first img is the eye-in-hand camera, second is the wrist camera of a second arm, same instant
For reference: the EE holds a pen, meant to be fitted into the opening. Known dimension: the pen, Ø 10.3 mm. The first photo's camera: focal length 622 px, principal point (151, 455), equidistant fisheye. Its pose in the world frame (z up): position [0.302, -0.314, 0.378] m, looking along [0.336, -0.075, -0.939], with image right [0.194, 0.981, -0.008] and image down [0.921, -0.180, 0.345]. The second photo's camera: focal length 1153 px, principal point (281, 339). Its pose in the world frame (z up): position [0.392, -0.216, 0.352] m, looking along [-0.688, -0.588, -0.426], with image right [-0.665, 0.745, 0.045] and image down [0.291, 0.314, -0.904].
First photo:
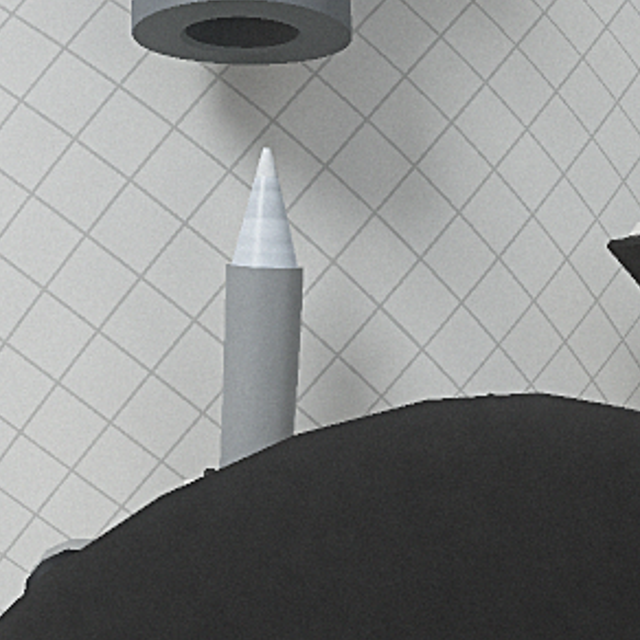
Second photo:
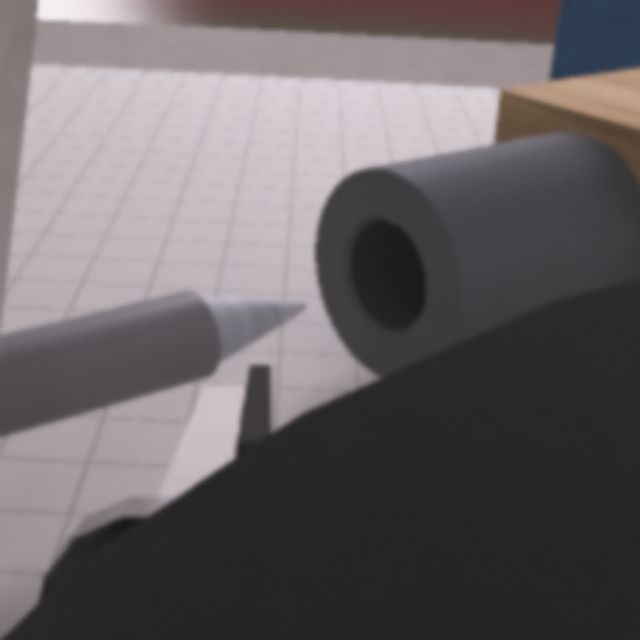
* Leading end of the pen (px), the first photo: (267, 148)
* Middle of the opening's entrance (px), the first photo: (242, 36)
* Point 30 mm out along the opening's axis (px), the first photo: (241, 255)
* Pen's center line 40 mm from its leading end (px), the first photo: (256, 441)
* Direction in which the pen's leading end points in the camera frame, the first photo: [0.00, -0.94, -0.35]
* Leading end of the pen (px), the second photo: (304, 305)
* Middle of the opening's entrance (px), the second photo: (383, 276)
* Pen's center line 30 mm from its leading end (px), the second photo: (82, 364)
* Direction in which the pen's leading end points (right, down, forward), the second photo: [0.80, -0.22, 0.56]
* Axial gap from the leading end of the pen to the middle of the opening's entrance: 15.6 mm
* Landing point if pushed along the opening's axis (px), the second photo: (399, 280)
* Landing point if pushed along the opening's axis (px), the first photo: (266, 37)

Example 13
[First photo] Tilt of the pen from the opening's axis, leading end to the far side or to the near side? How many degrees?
0 deg

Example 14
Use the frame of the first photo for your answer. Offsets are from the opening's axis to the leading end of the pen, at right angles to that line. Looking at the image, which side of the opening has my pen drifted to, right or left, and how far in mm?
Right, 3.2 mm

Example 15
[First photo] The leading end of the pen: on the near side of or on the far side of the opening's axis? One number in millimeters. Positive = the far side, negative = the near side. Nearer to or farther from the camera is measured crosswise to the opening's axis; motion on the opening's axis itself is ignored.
-0.1

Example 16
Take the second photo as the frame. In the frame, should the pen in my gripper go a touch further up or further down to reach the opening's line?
up

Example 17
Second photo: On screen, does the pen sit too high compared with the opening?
No
